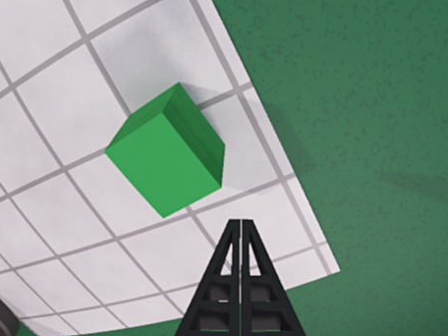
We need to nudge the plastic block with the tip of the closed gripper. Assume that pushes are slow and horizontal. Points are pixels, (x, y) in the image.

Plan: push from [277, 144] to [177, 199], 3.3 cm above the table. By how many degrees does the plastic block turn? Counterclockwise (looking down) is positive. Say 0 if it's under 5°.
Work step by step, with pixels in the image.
In the image, it goes mostly left.
The center of mass is at [170, 148]. Projected to the push's height, it's at [164, 164].
The push's line passes below the center of mass.
Pushing left, below the center of mass, turns it clockwise.
Answer: -48
